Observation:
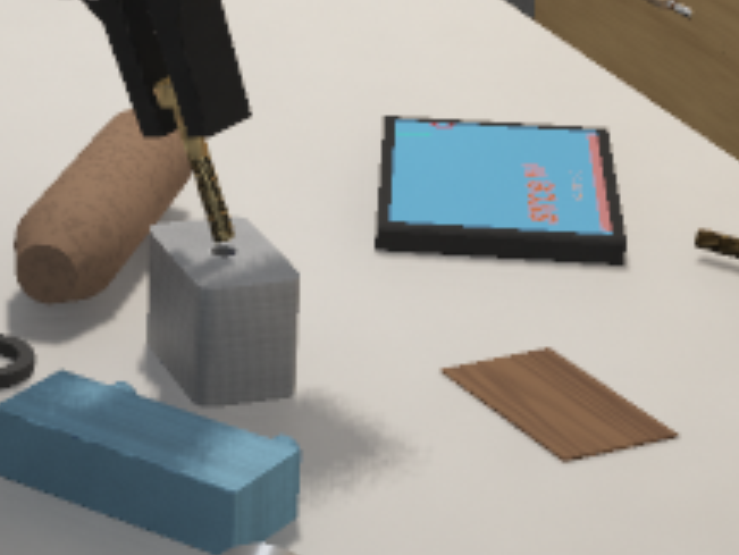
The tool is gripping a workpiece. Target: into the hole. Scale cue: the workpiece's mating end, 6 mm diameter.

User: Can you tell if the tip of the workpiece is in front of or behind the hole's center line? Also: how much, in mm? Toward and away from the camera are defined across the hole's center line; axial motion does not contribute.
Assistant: Hard to tell from this view: probably between 7.0 mm in front and 3.0 mm behind. I'd look again from closer, or from another side.
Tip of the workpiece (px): (224, 238)
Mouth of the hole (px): (223, 250)
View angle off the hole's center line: 68°
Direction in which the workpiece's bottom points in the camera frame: [0.30, 0.94, 0.19]
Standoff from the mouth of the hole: 4.8 mm
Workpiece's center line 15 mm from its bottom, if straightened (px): (226, 182)
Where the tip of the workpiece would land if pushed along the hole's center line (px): (224, 256)
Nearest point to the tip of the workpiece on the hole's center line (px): (223, 233)
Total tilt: 19°
